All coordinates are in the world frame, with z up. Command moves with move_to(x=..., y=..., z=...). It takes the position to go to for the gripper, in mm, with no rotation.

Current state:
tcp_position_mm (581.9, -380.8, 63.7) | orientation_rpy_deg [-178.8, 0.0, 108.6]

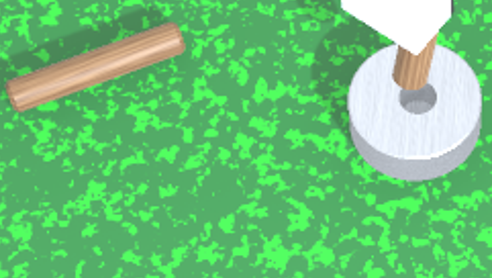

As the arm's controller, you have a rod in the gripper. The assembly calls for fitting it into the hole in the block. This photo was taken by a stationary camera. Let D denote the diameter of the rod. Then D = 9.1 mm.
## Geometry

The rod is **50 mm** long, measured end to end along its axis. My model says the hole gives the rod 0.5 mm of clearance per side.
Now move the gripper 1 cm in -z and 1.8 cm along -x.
move_to(x=563.9, y=-380.8, z=53.7)
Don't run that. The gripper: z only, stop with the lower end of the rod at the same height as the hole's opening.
move_to(x=581.9, y=-380.8, z=48.2)
